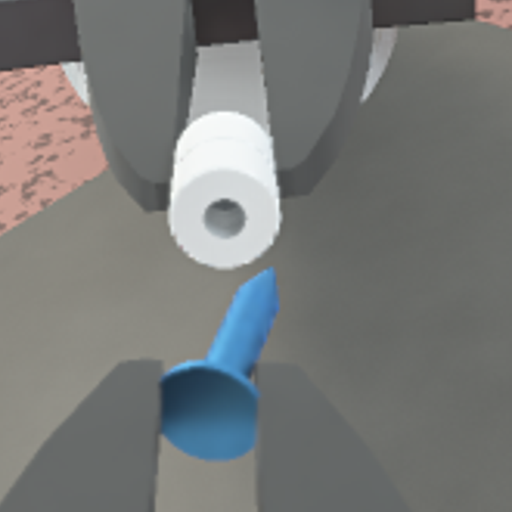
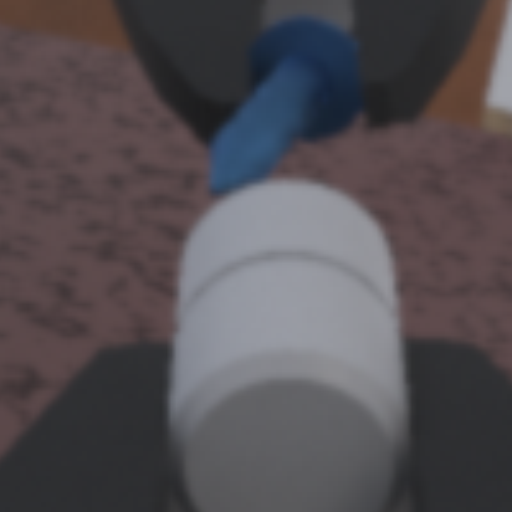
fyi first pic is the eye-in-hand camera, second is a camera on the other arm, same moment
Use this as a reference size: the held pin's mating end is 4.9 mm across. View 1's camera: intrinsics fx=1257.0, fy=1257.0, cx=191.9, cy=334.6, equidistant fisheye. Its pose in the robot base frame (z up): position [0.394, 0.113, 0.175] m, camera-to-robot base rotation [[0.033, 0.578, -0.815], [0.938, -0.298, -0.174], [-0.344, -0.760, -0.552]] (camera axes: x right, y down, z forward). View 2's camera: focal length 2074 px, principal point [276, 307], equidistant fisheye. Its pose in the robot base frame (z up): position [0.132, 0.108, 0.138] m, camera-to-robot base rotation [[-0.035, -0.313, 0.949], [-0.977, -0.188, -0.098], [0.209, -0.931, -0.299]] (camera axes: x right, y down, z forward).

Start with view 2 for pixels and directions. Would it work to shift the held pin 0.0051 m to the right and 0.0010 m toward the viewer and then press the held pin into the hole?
No. Swing the held pin's rear end 15 degrees to the left and 3 degrees toward the viewer, pivoting on its tip. Then make that move, and push it straight in.
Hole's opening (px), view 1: [224, 218]
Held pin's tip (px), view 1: [271, 269]
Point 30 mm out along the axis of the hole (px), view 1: [225, 328]
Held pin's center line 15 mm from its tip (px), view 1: [240, 339]
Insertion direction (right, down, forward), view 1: [0.02, -0.45, 0.89]
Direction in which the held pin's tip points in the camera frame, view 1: [0.26, -0.52, 0.81]
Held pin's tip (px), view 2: [213, 192]
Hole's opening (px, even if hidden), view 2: [286, 274]
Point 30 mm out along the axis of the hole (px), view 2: [284, 104]
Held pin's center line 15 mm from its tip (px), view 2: [266, 127]
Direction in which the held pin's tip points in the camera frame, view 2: [-0.25, 0.39, -0.89]
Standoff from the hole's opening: 0.0150 m
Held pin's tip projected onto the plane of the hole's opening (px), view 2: [207, 286]
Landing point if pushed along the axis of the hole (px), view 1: [267, 220]
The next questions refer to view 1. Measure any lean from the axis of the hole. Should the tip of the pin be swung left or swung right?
It should be swung left.
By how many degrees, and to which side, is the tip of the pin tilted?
14° to the right
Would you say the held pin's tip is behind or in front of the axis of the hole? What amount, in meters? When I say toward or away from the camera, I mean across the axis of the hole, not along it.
Behind, 0.0004 m
